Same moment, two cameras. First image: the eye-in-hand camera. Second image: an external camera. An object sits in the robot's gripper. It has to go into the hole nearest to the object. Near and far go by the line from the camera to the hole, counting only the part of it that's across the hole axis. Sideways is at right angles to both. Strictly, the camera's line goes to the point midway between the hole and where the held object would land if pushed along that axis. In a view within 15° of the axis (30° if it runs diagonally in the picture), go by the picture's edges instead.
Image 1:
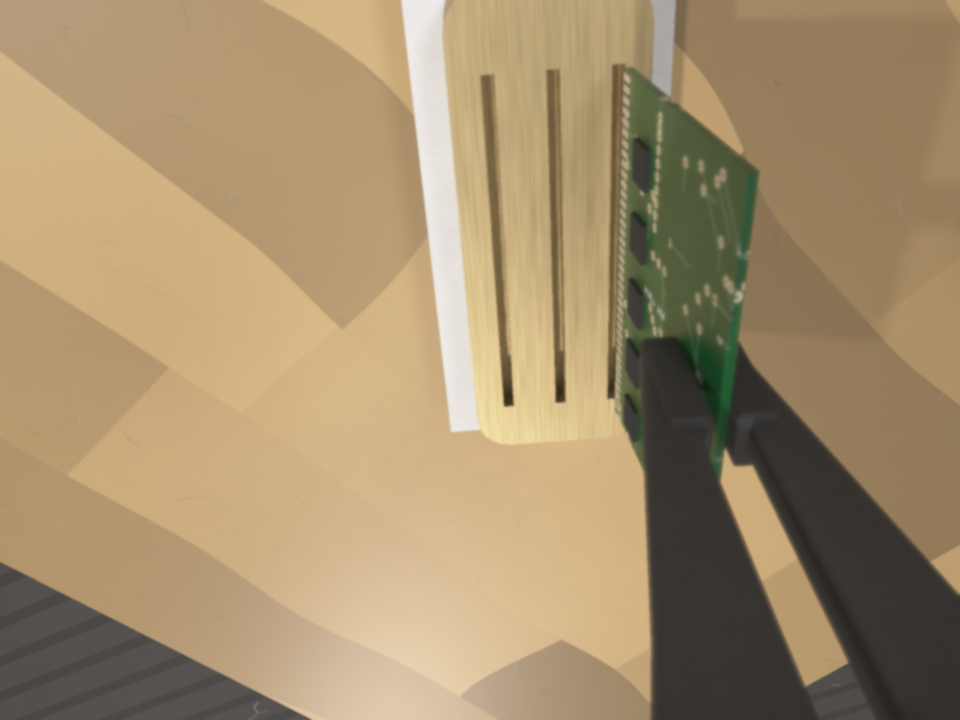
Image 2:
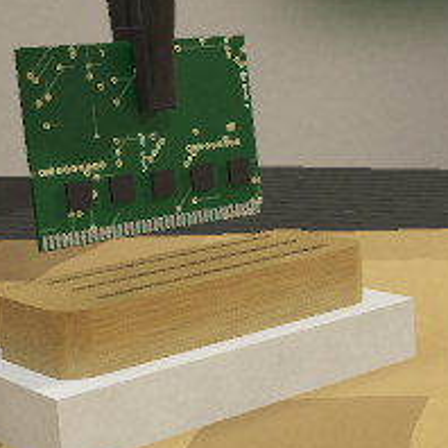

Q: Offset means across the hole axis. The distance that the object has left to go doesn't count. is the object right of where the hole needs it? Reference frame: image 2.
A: no
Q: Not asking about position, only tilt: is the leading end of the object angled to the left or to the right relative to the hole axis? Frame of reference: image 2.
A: right
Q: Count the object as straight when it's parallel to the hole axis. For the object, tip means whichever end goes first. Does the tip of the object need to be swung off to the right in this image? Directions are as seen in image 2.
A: No.
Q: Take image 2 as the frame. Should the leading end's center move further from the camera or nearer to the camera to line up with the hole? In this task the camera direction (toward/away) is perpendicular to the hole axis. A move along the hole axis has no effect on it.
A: further
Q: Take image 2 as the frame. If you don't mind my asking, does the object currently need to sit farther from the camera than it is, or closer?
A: farther
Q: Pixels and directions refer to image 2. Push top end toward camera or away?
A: toward
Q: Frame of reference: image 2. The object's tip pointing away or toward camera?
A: toward
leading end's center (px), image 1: [622, 259]
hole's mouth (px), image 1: [615, 251]
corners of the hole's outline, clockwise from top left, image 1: [612, 68], [626, 67], [618, 396], [607, 396]
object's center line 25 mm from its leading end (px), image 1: [661, 320]
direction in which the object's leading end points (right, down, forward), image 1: [-0.14, -0.54, 0.83]
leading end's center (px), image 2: [158, 231]
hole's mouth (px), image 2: [166, 258]
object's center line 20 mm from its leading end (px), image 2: [150, 161]
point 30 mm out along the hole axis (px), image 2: [159, 154]
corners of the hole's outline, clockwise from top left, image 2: [47, 282], [264, 235], [270, 236], [52, 283]
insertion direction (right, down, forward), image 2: [0.05, 0.99, 0.15]
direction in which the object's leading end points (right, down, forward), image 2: [0.11, 0.99, 0.05]
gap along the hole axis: 8 mm
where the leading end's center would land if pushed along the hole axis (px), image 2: [160, 259]
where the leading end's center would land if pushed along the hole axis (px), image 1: [615, 243]
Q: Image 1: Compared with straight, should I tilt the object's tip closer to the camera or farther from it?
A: Farther from the camera.
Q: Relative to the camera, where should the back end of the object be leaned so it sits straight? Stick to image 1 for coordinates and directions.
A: Toward the camera
